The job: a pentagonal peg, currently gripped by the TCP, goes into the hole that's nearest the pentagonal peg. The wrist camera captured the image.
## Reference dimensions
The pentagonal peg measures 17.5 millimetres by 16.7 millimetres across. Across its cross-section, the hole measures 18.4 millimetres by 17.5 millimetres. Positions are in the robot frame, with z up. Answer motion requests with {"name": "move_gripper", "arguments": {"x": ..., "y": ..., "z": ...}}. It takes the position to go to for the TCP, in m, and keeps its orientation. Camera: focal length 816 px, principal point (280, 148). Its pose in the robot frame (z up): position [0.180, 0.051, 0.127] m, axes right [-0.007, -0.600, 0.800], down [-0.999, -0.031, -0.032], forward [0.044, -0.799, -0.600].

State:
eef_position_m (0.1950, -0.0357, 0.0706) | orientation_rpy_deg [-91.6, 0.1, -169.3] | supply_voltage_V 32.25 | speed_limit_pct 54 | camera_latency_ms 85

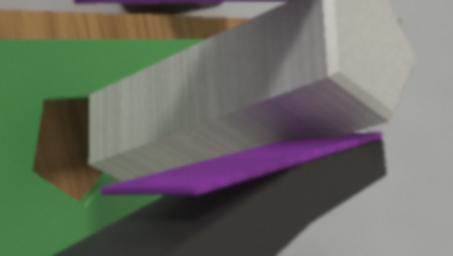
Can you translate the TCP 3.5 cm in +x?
{"name": "move_gripper", "arguments": {"x": 0.2300, "y": -0.0357, "z": 0.0706}}
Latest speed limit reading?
54%
